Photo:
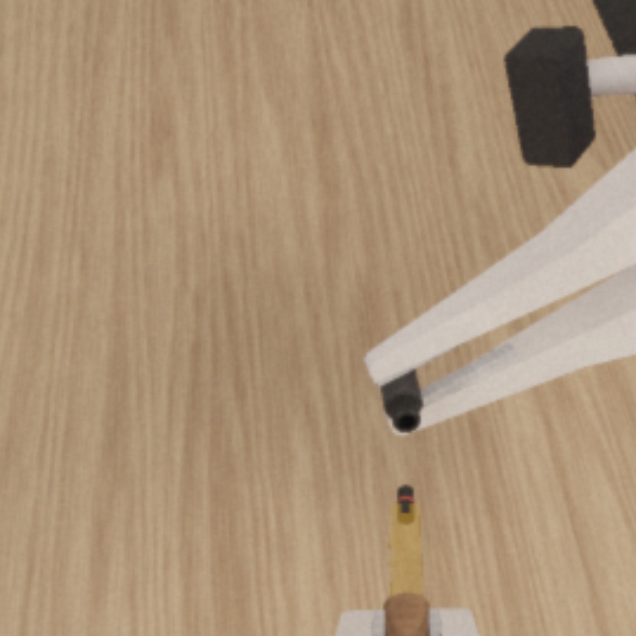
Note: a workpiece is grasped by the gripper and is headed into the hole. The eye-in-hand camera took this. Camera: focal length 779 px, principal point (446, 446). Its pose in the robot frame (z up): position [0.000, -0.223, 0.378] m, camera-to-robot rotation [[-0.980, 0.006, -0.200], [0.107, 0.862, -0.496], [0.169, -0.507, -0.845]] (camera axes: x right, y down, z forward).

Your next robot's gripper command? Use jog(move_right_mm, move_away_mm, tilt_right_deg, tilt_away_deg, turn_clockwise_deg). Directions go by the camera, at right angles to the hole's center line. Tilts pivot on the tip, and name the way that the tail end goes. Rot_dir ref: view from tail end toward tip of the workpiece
jog(3.4, -4.1, 6, 1, 0)
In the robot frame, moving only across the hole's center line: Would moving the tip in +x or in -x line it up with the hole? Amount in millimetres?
2.4 mm -x
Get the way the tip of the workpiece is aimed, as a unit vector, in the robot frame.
[-0.11, -0.93, -0.35]
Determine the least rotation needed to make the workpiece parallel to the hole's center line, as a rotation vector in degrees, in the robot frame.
[1, -2, 6]
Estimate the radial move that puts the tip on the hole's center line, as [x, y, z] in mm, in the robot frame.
[-2.4, -1.7, 4.5]
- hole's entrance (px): (406, 422)
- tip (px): (405, 491)
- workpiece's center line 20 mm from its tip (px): (406, 553)
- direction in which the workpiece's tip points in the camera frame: [-0.05, -0.63, 0.78]
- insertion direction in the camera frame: [-0.16, -0.62, 0.77]
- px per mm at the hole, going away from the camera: 3.1
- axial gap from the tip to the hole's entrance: 20.6 mm
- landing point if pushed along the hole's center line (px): (395, 437)
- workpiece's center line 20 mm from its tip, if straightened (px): (416, 553)
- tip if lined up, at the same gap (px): (417, 475)
